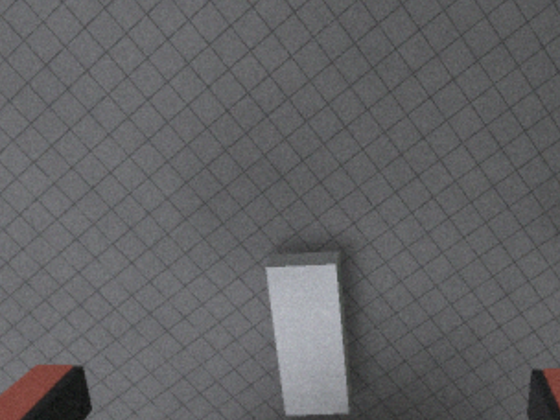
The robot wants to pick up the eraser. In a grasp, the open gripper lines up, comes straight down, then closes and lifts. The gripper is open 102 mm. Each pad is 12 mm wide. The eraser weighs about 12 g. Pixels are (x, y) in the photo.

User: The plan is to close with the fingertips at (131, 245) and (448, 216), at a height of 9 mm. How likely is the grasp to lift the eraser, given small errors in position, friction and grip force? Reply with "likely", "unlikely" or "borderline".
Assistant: unlikely
